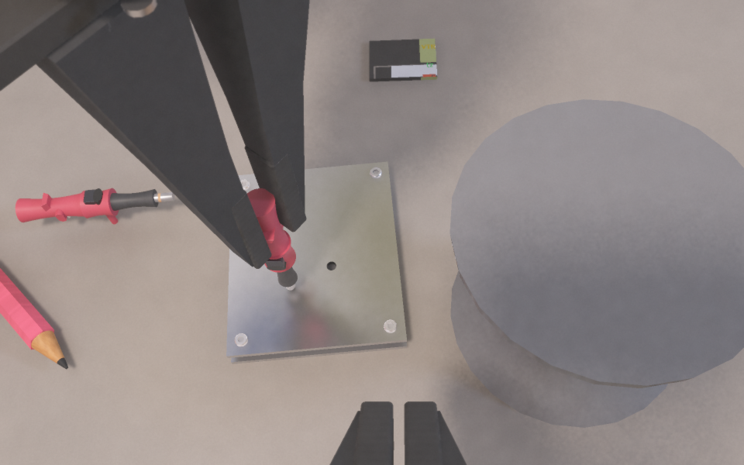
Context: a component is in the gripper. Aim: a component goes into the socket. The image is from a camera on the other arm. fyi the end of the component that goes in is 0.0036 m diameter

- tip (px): (290, 286)
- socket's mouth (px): (331, 266)
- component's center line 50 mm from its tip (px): (265, 221)
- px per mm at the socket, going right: 2.6
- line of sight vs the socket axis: 26.2°
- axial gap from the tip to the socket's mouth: 2.2 mm
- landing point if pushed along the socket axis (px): (291, 288)
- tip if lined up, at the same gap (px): (330, 263)
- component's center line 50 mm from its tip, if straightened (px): (265, 221)

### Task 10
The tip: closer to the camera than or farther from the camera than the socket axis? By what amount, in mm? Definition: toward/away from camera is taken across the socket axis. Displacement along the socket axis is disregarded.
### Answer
closer, 4.0 mm

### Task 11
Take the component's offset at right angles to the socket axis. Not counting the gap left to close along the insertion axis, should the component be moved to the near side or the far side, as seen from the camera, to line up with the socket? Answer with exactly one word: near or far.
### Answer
far

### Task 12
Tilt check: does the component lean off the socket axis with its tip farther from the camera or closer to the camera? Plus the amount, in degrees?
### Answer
0.0°

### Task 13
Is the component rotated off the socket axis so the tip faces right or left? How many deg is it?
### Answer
0.0°
